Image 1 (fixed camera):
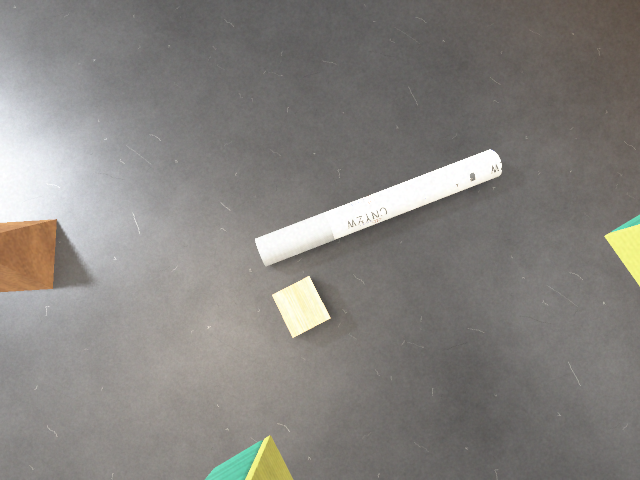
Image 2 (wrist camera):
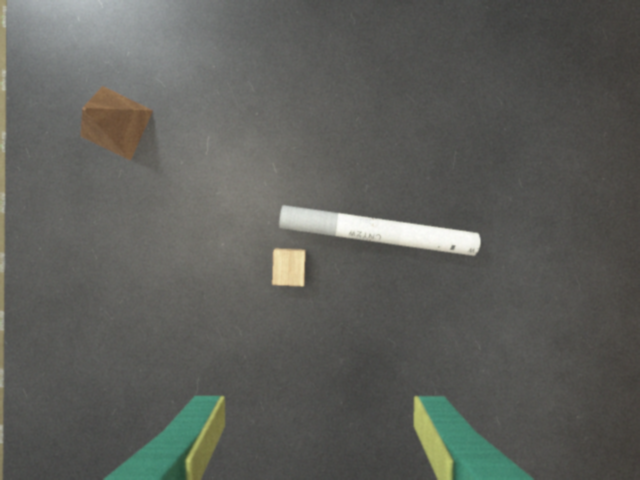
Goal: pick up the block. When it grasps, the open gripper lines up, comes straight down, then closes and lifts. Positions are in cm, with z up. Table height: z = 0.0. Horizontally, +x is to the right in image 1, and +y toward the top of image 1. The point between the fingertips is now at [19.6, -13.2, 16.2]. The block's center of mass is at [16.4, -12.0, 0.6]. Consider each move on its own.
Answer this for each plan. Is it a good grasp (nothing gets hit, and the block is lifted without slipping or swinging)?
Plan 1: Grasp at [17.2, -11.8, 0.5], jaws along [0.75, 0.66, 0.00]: Yes
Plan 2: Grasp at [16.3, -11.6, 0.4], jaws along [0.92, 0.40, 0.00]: Yes
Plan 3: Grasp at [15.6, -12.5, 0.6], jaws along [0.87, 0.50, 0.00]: Yes
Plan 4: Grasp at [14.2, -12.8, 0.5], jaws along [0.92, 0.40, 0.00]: No
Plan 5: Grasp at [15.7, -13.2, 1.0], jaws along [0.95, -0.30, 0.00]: No
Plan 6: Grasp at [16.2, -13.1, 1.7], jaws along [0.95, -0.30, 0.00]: No
